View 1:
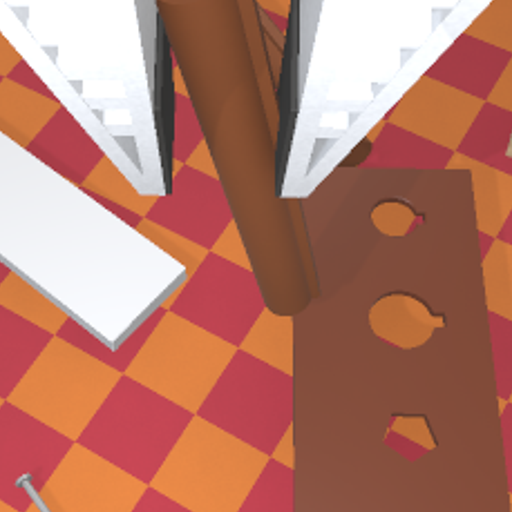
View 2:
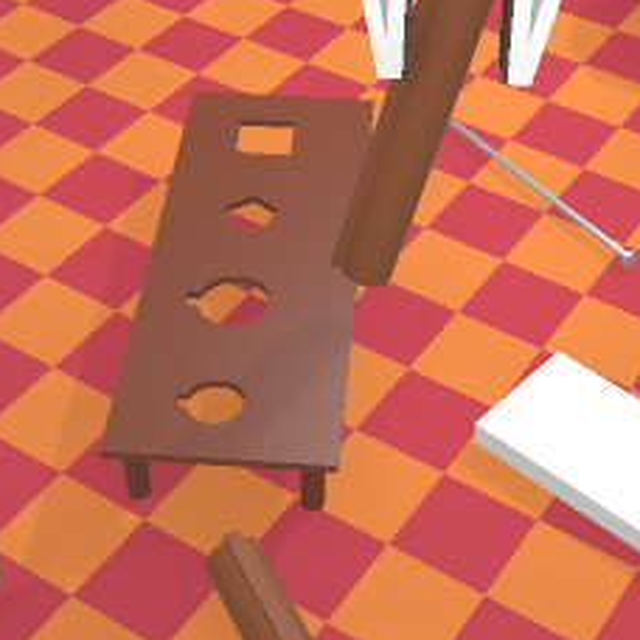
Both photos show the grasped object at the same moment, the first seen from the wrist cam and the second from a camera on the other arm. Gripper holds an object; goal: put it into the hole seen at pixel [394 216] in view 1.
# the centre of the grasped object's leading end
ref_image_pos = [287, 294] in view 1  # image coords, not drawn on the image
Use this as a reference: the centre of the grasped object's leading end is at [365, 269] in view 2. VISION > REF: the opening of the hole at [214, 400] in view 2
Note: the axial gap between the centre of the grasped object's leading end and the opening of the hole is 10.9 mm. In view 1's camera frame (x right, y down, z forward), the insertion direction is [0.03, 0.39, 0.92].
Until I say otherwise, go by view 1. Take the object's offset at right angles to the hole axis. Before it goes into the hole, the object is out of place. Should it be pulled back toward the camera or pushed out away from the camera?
Pushed out
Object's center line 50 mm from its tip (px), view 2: [433, 79]
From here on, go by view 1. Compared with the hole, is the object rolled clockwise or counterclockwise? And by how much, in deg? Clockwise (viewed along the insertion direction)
Counterclockwise, 0.2°
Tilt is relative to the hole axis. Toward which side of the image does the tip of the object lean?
Right
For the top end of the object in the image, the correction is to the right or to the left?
right
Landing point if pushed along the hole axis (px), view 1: [283, 317]
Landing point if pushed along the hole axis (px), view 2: [364, 306]
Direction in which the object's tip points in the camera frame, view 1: [0.26, 0.38, 0.89]
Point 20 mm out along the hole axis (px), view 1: [413, 165]
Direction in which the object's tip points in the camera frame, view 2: [-0.25, 0.73, 0.64]
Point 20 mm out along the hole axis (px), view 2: [210, 328]
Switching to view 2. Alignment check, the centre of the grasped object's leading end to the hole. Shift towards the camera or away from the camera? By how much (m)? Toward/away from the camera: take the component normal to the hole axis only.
Towards, 0.0268 m
